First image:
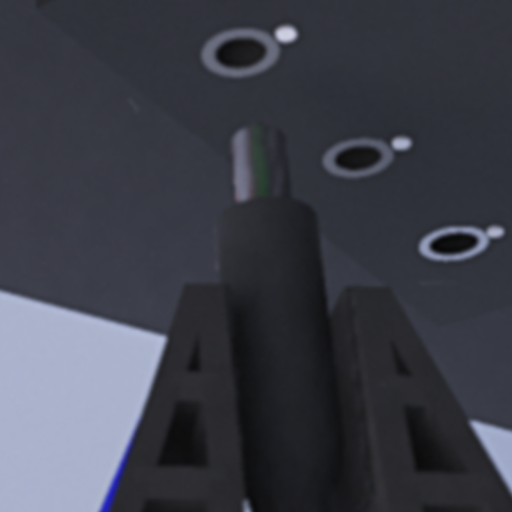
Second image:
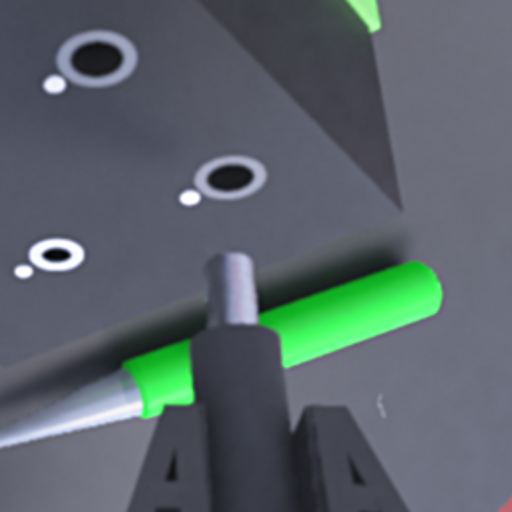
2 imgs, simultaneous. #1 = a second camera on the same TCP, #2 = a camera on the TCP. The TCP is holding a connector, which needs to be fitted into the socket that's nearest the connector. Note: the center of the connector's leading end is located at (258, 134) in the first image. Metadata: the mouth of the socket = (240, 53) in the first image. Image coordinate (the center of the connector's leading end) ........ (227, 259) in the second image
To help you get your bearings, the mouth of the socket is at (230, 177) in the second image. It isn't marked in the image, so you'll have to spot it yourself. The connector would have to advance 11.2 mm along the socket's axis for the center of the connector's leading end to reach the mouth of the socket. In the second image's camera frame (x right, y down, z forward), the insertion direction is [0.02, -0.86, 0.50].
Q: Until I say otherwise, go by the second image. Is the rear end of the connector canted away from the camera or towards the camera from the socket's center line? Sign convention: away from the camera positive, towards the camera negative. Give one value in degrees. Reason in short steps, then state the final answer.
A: If it were straight, the connector would be seen about 57° from end-on
It's seen about 59° from end-on
Its rear end leans 59 - 57 = 2° away from the camera, so its tip points towards the camera
=> 2
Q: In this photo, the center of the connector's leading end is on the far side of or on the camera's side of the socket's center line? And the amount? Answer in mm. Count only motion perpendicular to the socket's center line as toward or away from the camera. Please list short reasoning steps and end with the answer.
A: The second image: tip at (227, 259), socket at (230, 177)
The first image: tip at (258, 134), socket at (240, 53)
Let g be the gap along the axis, d the offset away from the second image's camera, and s the offset to the right in the second image
s ≈ -1.2 mm
In the second image it looks 9.3 mm out along the axis: 0.8 g + 0.6 d = 9.3
In the first image it looks 8.5 mm out along the axis: 0.79 g - 0.61 d + 0.01 s = 8.5
Solving: g = 11.2 mm, d = 0.6 mm
=> 0.6 mm to the far side
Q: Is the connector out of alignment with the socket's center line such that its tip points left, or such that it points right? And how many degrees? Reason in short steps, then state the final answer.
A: Tip at (227, 259)
20 mm back along its center line: (241, 419)
If it were straight, that would be at (241, 417)
The difference has a component of 0.1 px left
At about 9.54 px/mm, that's 0.1 / 9.54 = 0.0 mm
Its rear end leans asin(0.0 / 20) = 0° that way
=> 0°
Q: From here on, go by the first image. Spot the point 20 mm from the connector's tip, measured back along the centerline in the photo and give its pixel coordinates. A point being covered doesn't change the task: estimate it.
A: (273, 303)
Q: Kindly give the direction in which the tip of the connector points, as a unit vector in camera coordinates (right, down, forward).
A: [0.04, -0.83, 0.55]
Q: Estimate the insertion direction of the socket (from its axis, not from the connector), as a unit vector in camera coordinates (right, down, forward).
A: [0.03, -0.85, 0.53]
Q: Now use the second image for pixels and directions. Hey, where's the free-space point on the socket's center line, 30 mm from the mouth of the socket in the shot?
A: (251, 404)
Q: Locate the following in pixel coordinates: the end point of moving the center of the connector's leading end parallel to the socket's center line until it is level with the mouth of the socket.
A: (220, 181)
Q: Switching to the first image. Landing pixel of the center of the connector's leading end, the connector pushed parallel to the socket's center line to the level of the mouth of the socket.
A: (250, 48)
